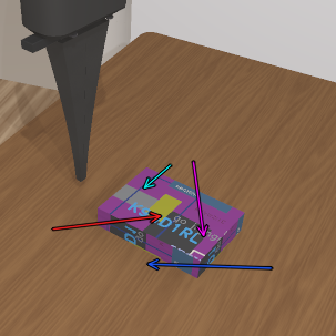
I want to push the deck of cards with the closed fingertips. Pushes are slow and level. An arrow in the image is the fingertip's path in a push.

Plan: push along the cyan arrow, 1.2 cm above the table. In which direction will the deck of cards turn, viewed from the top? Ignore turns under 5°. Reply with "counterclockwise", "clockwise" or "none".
counterclockwise
